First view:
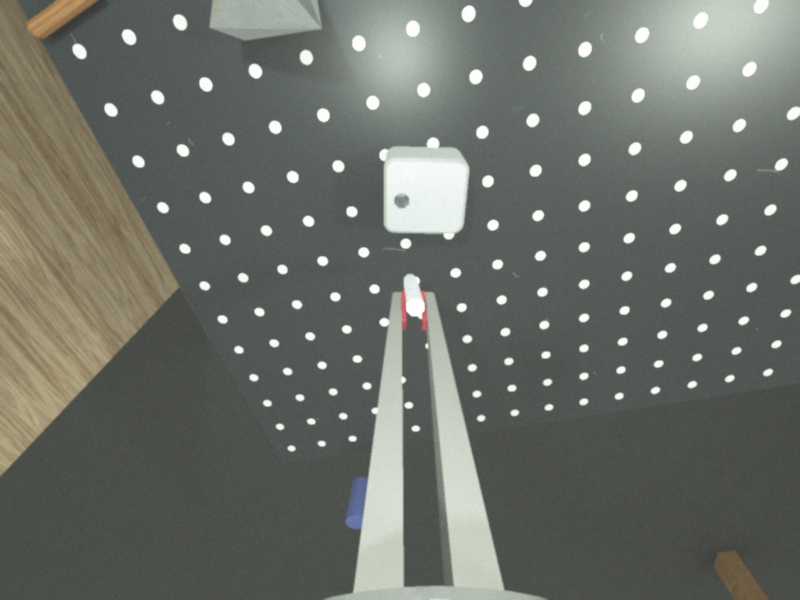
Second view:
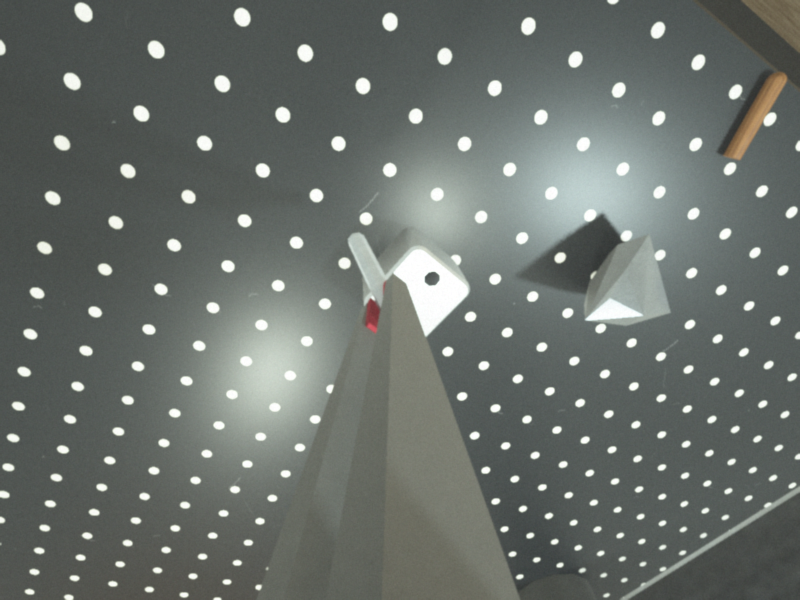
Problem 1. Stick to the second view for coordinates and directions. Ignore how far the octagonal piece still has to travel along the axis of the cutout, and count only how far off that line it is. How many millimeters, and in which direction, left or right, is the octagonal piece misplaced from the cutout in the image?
29.4 mm, left
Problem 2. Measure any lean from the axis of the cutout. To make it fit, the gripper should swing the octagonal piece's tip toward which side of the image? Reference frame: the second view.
Right
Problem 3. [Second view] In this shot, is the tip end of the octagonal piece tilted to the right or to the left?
It's tilted to the left.
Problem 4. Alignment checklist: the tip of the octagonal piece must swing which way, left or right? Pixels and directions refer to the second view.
right
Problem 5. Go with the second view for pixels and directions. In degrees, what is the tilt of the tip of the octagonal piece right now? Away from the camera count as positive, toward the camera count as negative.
-15°
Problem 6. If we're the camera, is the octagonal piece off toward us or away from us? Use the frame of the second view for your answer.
toward us
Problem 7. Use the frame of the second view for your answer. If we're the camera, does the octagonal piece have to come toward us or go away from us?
away from us
